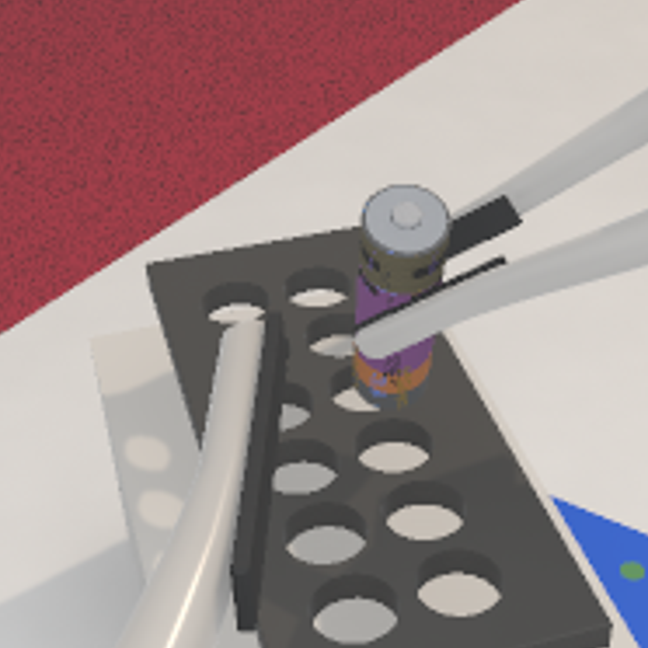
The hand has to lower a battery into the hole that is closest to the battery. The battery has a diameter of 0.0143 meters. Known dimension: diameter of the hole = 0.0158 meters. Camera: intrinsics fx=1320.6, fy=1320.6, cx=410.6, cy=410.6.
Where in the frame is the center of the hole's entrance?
(393, 444)
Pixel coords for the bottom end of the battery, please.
(390, 378)
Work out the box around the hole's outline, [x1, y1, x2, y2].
[353, 418, 433, 471]
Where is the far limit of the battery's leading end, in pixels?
(390, 346)
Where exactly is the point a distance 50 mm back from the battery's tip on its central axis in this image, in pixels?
(406, 218)
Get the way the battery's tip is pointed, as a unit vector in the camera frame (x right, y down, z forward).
[-0.07, 0.48, 0.87]
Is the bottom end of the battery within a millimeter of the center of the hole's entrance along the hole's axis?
no
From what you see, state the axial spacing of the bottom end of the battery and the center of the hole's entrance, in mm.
14.0 mm
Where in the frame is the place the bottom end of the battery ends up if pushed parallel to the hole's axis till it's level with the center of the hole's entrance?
(390, 433)
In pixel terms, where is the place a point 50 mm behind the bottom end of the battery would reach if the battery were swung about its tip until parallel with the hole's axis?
(386, 144)
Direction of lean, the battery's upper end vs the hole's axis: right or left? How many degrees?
right, 3°
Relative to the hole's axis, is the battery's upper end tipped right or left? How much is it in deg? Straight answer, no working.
right, 3°
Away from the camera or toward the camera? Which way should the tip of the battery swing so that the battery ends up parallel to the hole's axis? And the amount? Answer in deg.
toward, 21°
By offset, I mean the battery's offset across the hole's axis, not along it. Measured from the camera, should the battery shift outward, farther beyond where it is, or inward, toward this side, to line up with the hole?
Inward
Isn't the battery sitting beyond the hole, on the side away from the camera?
Yes
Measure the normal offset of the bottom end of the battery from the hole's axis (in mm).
3.4 mm
